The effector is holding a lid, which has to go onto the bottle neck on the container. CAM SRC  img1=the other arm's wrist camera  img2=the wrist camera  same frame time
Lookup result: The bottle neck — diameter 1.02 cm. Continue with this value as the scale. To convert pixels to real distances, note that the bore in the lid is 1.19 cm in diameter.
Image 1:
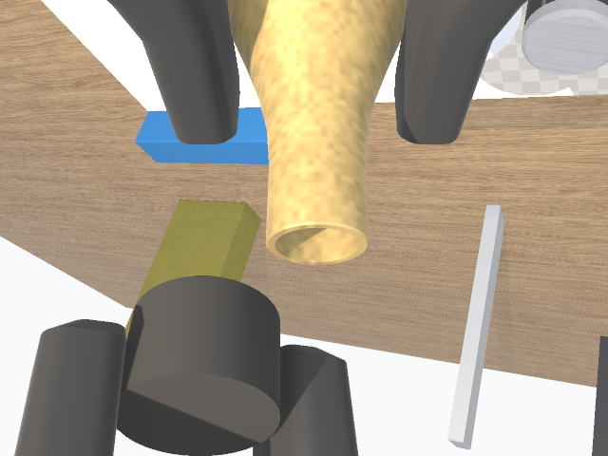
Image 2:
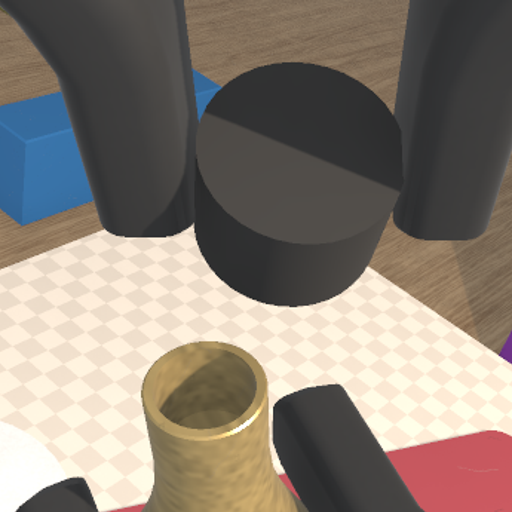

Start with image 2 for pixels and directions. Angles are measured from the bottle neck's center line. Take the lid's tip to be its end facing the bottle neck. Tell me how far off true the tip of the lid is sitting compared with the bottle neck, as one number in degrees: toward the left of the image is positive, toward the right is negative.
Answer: 5°
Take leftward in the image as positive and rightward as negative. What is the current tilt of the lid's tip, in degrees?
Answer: 5°
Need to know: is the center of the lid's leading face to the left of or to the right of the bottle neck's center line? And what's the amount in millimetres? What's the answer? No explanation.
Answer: Right, 7.5 mm
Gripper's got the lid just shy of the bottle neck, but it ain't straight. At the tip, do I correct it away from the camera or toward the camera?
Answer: Toward
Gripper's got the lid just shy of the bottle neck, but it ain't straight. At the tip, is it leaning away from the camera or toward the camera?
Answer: Away
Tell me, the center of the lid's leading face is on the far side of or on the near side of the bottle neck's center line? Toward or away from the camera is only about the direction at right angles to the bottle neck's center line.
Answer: Far side
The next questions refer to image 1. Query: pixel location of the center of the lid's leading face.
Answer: (208, 321)
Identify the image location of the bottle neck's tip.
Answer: (317, 246)
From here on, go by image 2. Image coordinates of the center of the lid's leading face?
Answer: (286, 224)
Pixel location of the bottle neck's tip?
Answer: (204, 387)
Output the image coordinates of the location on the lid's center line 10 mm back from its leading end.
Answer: (300, 160)
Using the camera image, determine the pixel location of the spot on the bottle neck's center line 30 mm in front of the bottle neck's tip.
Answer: (167, 51)
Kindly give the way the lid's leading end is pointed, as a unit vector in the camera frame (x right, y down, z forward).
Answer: [-0.13, 0.36, 0.92]
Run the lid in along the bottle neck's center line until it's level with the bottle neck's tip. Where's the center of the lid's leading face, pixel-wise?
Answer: (286, 263)
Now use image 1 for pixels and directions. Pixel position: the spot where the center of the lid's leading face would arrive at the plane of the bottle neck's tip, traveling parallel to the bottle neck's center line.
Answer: (211, 281)
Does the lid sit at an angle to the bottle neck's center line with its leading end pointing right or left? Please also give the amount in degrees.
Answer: 0°
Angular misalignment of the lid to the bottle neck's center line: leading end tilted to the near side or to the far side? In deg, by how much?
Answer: Far side, 20°
